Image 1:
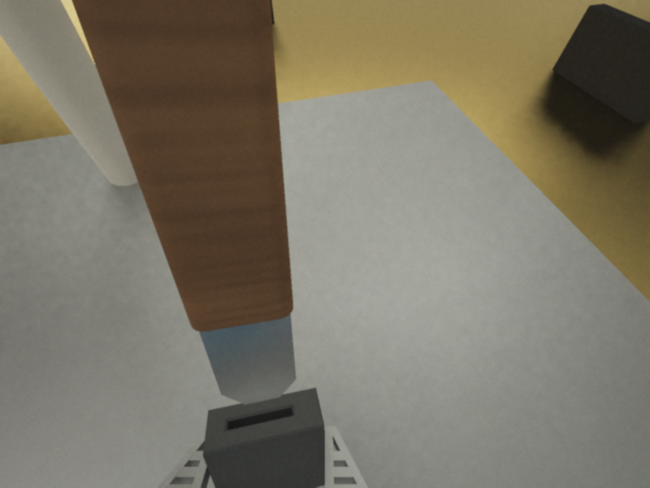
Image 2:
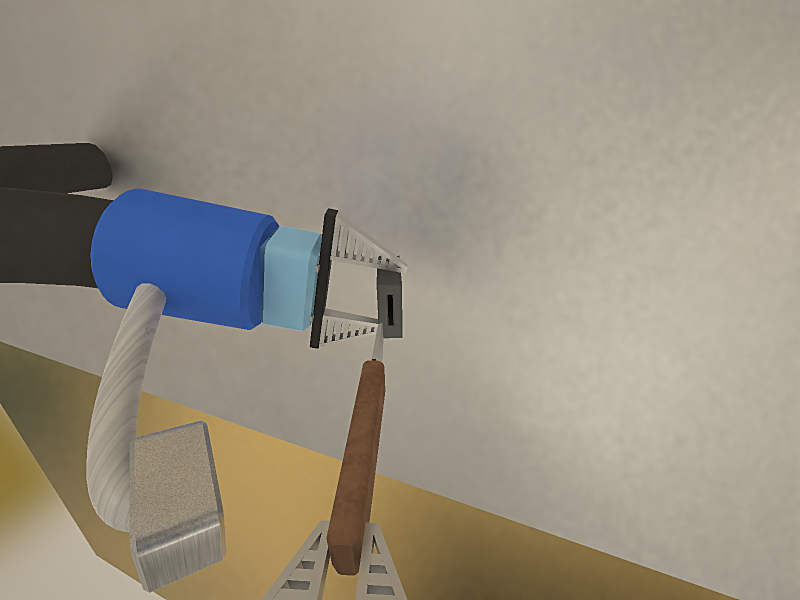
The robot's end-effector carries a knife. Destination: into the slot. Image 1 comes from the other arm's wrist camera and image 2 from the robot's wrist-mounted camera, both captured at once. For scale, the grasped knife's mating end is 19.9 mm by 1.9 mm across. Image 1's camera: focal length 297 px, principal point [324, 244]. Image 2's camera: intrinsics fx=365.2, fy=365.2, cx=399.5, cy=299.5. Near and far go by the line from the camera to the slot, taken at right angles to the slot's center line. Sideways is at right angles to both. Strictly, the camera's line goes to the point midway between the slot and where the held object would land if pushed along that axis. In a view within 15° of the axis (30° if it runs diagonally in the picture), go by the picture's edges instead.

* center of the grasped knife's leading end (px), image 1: [262, 399]
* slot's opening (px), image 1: [260, 417]
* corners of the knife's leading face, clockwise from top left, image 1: [245, 401], [279, 393], [280, 397], [245, 404]
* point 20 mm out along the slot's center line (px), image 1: [252, 376]
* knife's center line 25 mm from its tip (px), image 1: [250, 343]
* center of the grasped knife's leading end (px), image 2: [382, 330]
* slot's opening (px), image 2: [390, 311]
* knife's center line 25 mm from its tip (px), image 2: [377, 361]
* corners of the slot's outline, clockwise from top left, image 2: [387, 295], [392, 295], [393, 325], [388, 326]
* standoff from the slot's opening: 15.6 mm
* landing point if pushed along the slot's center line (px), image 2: [382, 314]
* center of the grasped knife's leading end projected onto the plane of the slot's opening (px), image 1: [268, 430]
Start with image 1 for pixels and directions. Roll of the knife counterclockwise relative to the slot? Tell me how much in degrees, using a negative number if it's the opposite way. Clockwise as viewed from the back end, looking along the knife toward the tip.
0.0
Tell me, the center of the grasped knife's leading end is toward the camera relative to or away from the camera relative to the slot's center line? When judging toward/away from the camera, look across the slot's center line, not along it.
toward
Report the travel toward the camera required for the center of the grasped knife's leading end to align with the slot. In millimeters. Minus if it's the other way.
-5.1
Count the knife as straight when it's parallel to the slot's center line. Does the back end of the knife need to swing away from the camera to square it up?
Yes
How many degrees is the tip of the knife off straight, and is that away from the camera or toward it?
5.4°, away from the camera
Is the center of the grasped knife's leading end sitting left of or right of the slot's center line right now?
right
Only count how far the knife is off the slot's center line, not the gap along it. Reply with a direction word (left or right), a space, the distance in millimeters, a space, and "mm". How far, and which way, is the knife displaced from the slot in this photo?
right 1.6 mm
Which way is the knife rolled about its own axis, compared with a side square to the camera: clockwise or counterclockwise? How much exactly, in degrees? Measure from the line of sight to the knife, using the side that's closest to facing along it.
8.1° clockwise
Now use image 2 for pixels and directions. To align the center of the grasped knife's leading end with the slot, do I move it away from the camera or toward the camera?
toward
